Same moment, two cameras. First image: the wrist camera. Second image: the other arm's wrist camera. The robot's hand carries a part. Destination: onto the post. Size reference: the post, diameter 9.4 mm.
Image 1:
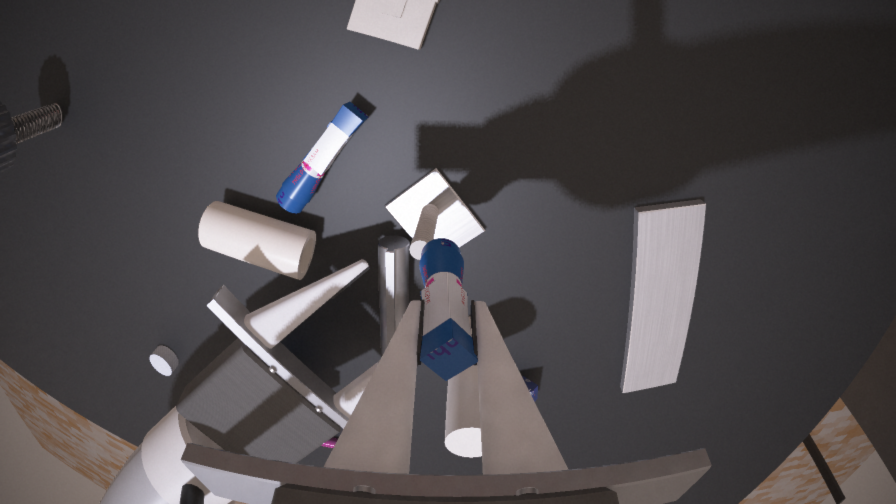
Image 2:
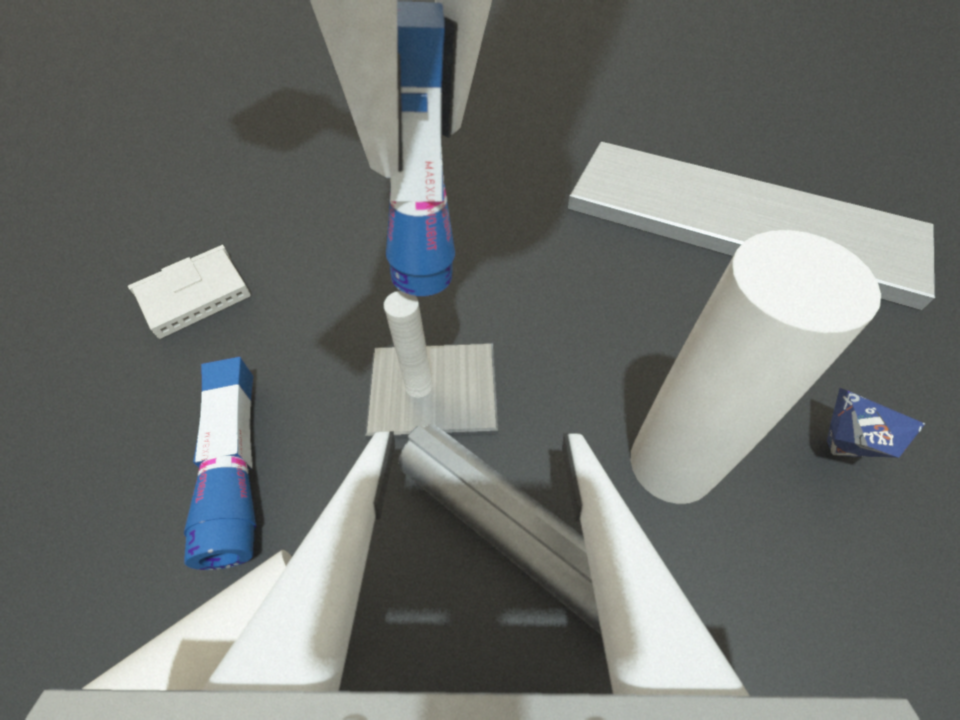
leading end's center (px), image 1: (441, 255)
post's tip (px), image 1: (420, 250)
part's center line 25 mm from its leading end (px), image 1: (443, 288)
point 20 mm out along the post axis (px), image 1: (414, 274)
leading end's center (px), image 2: (421, 275)
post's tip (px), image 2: (401, 303)
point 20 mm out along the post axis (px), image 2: (389, 250)
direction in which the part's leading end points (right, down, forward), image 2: [-0.05, 0.63, 0.77]
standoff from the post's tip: 3.4 mm
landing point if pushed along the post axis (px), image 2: (423, 283)
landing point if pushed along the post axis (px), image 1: (441, 251)
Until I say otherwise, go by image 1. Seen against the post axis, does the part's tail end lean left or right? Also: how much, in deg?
6.2° right
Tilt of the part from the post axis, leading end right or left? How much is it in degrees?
6.2° left
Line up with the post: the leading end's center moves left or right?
left
